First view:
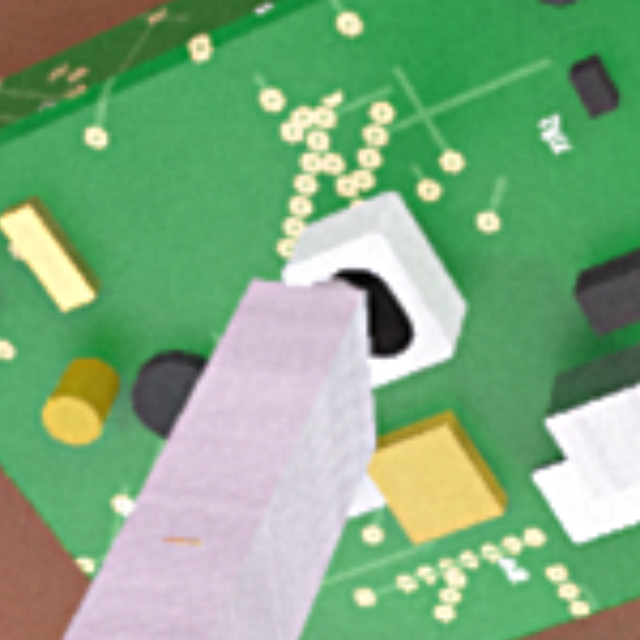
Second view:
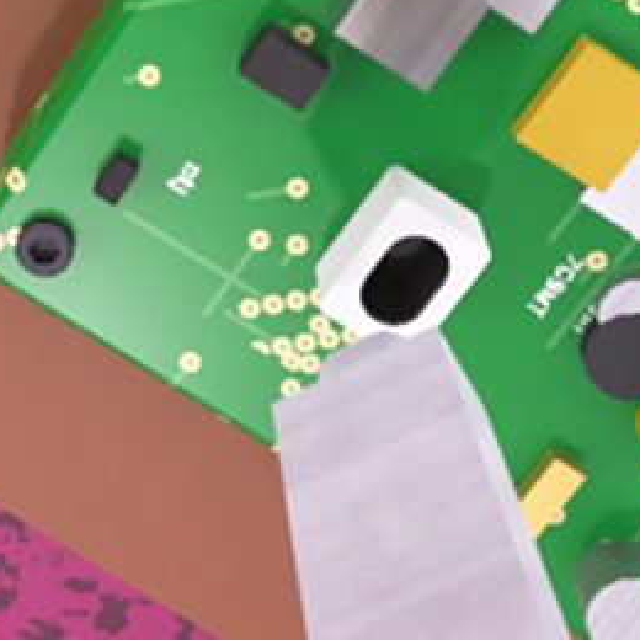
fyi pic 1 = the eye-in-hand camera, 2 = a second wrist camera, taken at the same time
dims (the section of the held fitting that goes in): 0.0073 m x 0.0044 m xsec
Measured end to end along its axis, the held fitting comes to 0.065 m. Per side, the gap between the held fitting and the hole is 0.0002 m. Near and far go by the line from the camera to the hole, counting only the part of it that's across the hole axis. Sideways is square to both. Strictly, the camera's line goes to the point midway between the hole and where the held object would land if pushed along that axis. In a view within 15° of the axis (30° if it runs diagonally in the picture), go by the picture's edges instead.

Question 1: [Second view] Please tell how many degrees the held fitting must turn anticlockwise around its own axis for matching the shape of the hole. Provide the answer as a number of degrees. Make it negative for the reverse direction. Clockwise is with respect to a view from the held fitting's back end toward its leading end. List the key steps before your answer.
Across its leading end, its midline runs from (322, 385) to (411, 342)
Matched to the hole, that would run from (338, 401) to (395, 326)
So it's rolled about 28° clockwise
Answer: 28
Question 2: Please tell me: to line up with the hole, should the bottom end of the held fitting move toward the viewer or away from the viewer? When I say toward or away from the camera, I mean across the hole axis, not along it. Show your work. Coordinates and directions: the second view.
The second view: leading end at (366, 364), hole at (404, 281)
The first view: leading end at (336, 320), hole at (369, 313)
Let g be the gap along the axis, d the offset away from the second view's camera, and s the offset to the right in the second view
s ≈ -3.9 mm
In the second view it looks 5.2 mm out along the axis: 0.46 g + 0.89 d + 0.03 s = 5.2
In the first view it looks 1.2 mm out along the axis: 0.55 g + 0.04 d + 0.83 s = 1.2
Solving: g = 7.9 mm, d = 1.9 mm
Answer: Toward
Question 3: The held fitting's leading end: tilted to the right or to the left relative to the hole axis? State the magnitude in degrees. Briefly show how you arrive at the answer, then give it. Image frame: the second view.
Leading end at (366, 364)
20 mm back along its center line: (414, 544)
If it were straight, that would be at (395, 535)
The difference has a component of 17.3 px to the right
At about 16.72 px/mm, that's 17.3 / 16.72 = 1.0 mm
Its back end leans asin(1.0 / 20) = 3° that way, so its leading end points to the left
Answer: 3° left
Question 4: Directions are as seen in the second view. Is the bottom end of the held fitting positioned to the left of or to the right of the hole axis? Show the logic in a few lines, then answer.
Leading end at (366, 364), hole at (404, 281)
Gap along the axis ≈ 8.0 mm
Pushed straight in, it lands at (357, 310)
Its miss has a component of 51.9 px to the left
Scale that way ≈ 13.15 px/mm
Offset = 51.9 / 13.15 = 3.9 mm
Answer: Left
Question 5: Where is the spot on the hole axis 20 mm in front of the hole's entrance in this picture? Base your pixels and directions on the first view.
(311, 471)
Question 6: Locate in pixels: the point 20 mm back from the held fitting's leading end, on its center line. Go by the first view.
(254, 498)
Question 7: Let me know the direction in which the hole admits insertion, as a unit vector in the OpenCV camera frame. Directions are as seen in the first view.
[0.06, -0.60, 0.80]
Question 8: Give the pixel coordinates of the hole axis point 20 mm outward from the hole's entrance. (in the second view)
(438, 425)
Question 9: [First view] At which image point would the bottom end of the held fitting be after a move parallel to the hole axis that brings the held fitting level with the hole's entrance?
(358, 262)
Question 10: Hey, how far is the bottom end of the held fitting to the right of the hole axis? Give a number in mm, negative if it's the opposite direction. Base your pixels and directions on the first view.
-2.0
